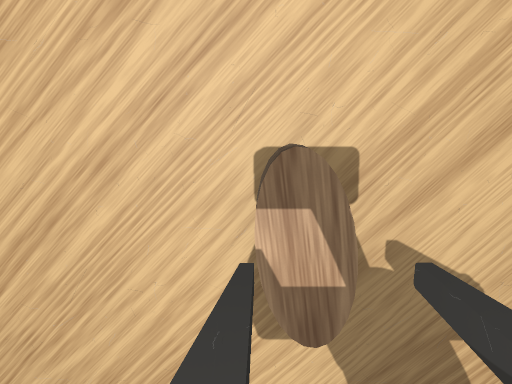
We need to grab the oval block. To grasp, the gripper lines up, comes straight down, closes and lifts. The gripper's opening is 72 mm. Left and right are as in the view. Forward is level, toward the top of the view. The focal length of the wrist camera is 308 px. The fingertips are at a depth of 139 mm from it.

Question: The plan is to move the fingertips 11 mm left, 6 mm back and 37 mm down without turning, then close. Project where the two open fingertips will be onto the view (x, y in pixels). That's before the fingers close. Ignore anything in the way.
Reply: (236, 253) and (362, 253)

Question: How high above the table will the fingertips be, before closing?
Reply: 25 mm

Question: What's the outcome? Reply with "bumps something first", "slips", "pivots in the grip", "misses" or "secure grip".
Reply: secure grip

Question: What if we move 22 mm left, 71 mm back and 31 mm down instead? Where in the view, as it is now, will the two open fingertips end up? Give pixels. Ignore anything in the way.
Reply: (219, 357) and (339, 358)

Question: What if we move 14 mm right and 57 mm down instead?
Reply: (278, 232) and (393, 231)

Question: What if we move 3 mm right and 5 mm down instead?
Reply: (261, 268) and (415, 268)

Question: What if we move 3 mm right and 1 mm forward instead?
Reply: (260, 270) and (420, 270)

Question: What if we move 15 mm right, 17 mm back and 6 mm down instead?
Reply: (284, 300) and (435, 300)

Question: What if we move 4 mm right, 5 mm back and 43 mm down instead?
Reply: (262, 247) and (384, 247)

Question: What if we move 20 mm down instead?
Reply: (255, 255) and (395, 255)
